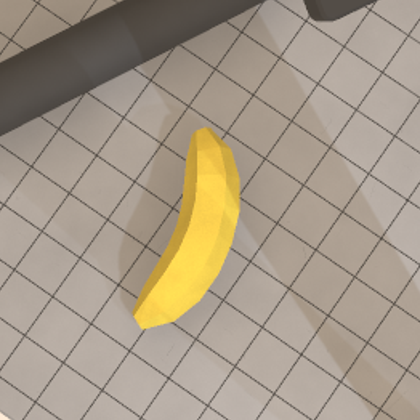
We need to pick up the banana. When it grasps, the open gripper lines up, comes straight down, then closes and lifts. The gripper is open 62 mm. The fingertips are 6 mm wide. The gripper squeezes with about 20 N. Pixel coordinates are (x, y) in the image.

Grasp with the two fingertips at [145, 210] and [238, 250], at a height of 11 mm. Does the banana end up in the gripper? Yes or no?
Yes
